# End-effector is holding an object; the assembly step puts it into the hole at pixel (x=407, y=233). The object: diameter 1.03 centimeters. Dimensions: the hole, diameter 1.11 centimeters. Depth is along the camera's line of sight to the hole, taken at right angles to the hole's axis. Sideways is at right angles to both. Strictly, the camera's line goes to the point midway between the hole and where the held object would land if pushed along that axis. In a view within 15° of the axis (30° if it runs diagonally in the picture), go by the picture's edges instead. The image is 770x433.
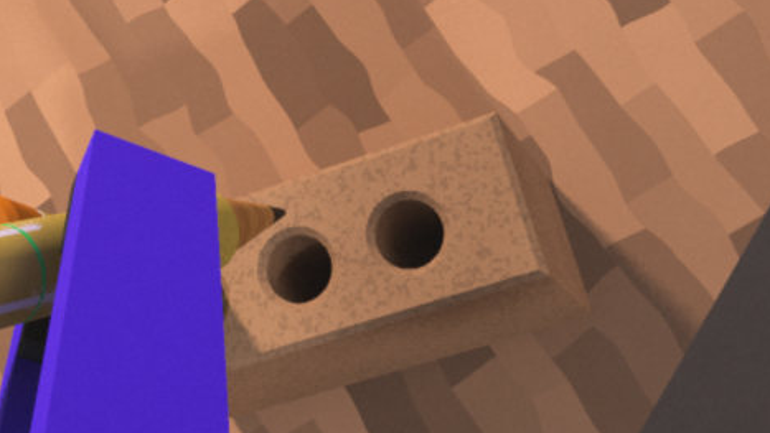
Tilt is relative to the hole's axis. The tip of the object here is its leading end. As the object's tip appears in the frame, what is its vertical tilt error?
Tip tilted up
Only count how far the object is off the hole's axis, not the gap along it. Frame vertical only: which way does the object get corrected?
Toward the top
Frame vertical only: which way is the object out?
Toward the bottom
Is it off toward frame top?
No
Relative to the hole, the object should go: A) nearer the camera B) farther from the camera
A
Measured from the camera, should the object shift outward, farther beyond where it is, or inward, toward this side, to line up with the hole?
Inward
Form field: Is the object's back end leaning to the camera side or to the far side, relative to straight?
The back end leans 3° to the far side.
